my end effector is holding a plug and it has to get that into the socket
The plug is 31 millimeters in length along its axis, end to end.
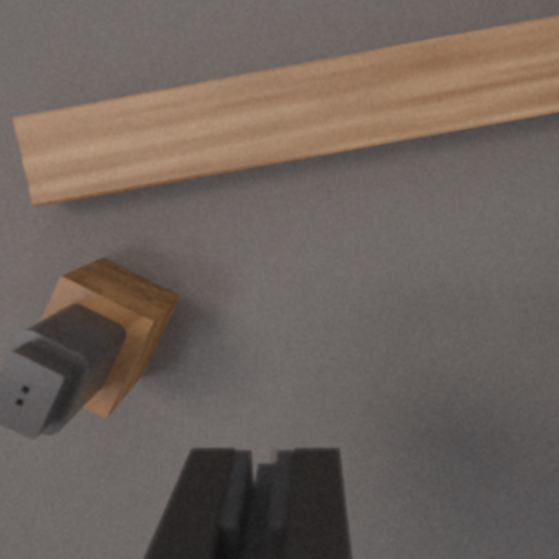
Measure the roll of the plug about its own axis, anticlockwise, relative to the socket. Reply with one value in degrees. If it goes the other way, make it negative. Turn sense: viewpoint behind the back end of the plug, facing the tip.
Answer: 28

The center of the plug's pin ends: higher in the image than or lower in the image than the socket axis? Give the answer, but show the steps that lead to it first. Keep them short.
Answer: Tip at [274, 455], socket at [22, 396]
Gap along the axis ≈ 10.2 mm
Pushed straight in, it lands at [279, 430]
Its miss has a component of 32.3 px toward the bottom of the picture
Scale that way ≈ 5.62 px/mm
Offset = 32.3 / 5.62 = 5.7 mm
Final answer: Lower

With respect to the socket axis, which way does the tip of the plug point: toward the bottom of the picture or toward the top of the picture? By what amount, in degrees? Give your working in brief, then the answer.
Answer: Tip at [274, 455]
20 mm back along its center line: [261, 548]
If it were straight, that would be at [263, 519]
The difference has a component of 31.6 px toward the bottom of the picture
At about 7.22 px/mm, that's 31.6 / 7.22 = 4.4 mm
Its back end leans asin(4.4 / 20) = 13° that way, so its tip points toward the top of the picture
Final answer: Up, 13 degrees

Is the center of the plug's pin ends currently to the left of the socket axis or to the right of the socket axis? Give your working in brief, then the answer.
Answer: Tip at [274, 455], socket at [22, 396]
Gap along the axis ≈ 10.2 mm
Pushed straight in, it lands at [279, 430]
Its miss has a component of 255.6 px to the right
Scale that way ≈ 5.82 px/mm
Offset = 255.6 / 5.82 = 43.9 mm
Final answer: Right

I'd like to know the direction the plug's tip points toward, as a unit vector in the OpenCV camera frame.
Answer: [0.04, -0.35, 0.93]

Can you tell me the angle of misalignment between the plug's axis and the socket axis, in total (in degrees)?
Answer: 13 degrees
